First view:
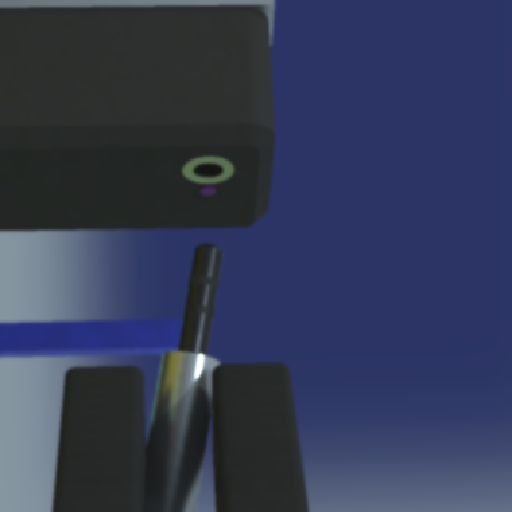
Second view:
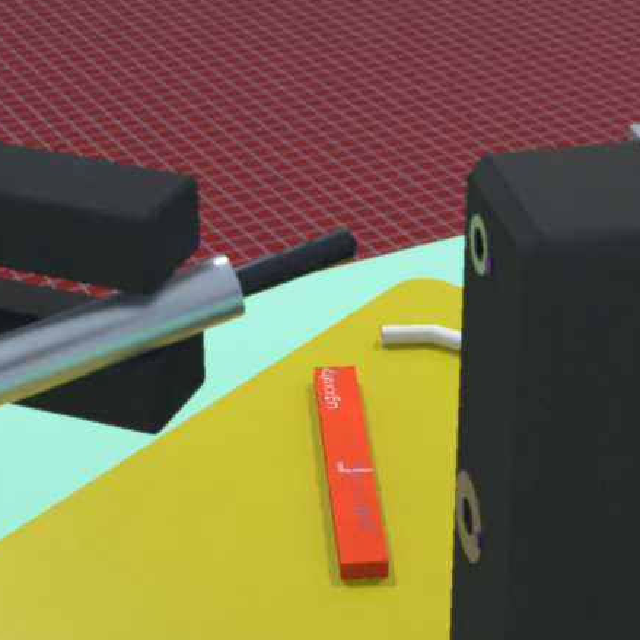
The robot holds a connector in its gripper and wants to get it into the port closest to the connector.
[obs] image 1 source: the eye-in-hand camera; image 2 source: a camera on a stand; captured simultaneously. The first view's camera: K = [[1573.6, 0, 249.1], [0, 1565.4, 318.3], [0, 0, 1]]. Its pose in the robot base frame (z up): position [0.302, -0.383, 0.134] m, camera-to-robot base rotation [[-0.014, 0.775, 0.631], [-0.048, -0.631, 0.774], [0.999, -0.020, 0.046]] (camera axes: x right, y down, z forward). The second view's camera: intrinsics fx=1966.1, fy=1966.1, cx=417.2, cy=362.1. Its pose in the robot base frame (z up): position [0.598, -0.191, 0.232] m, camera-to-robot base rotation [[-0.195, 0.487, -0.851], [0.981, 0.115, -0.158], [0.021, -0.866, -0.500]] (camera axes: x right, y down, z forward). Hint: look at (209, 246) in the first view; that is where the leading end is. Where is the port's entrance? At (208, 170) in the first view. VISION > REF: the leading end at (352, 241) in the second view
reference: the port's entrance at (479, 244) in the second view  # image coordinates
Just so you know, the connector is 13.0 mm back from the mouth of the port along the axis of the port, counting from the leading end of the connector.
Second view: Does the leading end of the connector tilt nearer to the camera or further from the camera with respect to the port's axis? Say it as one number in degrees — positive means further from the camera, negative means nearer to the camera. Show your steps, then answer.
If it were straight, the connector would be seen about 78° from end-on
It's seen about 74° from end-on
Its rear end leans 78 - 74 = 4° nearer to the camera, so its leading end points further from the camera
=> 4
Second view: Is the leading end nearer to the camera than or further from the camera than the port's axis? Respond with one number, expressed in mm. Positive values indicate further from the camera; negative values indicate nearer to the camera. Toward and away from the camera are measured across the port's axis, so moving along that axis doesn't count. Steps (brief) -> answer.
The second view: leading end at (352, 241), port at (479, 244)
The first view: leading end at (209, 246), port at (208, 170)
Let g be the gap along the axis, d the offset away from the second view's camera, and s the offset downward in the second view
s ≈ -1.7 mm
In the second view it looks 13.5 mm out along the axis: 0.96 g + 0.26 d = 13.5
In the first view it looks 9.1 mm out along the axis: 0.86 g - 0.46 d + 0.22 s = 9.1
Solving: g = 13.0 mm, d = 3.8 mm
=> 3.8
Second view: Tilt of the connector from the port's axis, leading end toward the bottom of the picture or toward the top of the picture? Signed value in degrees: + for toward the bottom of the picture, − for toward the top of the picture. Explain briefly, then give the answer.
Leading end at (352, 241)
30 mm back along its center line: (89, 337)
If it were straight, that would be at (70, 268)
The difference has a component of 70.9 px toward the bottom of the picture
At about 9.68 px/mm, that's 70.9 / 9.68 = 7.3 mm
Its rear end leans asin(7.3 / 30) = 14° that way, so its leading end points toward the top of the picture
=> -14
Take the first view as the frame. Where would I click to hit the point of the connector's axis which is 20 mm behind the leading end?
(182, 408)
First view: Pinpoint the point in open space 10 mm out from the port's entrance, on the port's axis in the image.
(210, 240)
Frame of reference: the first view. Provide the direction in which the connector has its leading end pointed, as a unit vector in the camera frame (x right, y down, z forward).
[0.15, -0.96, 0.25]
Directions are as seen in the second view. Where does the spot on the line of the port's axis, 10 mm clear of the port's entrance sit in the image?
(388, 253)
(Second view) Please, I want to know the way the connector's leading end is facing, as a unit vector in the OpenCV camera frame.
[0.89, -0.35, 0.28]
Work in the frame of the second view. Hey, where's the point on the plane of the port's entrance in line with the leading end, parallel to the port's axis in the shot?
(468, 230)
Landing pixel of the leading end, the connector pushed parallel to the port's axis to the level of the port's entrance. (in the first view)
(206, 153)
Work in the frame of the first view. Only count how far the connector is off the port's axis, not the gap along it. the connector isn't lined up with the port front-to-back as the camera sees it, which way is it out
forward, toward the camera
